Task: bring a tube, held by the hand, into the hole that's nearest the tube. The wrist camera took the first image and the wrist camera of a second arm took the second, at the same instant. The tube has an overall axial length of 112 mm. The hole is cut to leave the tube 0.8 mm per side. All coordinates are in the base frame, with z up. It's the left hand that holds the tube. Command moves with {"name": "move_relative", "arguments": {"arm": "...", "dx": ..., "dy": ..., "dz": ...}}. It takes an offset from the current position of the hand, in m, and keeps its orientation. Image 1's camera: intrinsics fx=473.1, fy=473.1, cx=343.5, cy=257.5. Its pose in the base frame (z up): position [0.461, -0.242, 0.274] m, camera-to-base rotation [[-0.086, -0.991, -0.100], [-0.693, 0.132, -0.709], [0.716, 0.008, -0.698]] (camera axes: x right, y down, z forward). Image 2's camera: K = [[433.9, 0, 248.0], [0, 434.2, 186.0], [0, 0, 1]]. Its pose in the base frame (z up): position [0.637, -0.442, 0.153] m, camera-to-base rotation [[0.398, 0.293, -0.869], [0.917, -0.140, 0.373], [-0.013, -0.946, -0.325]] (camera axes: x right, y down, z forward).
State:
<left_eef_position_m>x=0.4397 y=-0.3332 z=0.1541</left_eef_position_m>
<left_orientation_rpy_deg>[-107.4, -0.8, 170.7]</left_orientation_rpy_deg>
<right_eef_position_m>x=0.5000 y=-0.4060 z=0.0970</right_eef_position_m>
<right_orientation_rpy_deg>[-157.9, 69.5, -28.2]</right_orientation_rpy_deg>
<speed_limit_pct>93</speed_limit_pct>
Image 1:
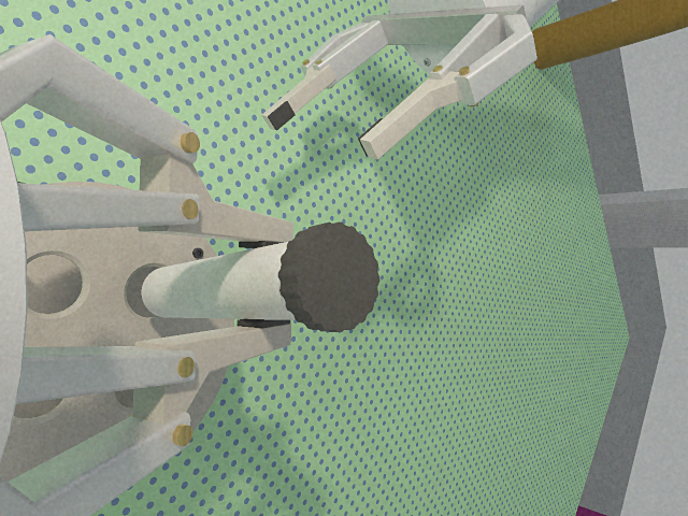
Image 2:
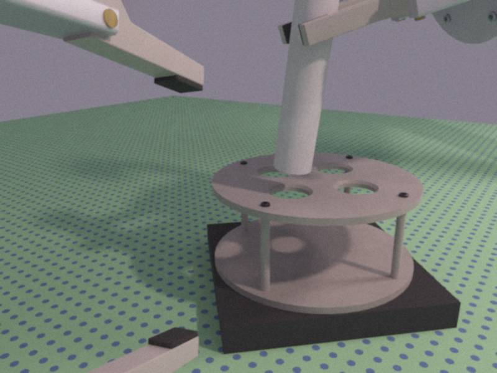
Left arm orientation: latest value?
[-107.4, -0.8, 170.7]
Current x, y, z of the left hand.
x=0.4397 y=-0.3332 z=0.1541
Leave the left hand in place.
{"name": "move_relative", "arguments": {"arm": "left", "dx": 0.0000, "dy": 0.0000, "dz": 0.0000}}
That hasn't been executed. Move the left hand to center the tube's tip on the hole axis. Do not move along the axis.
{"name": "move_relative", "arguments": {"arm": "left", "dx": -0.0010, "dy": -0.0004, "dz": 0.0000}}
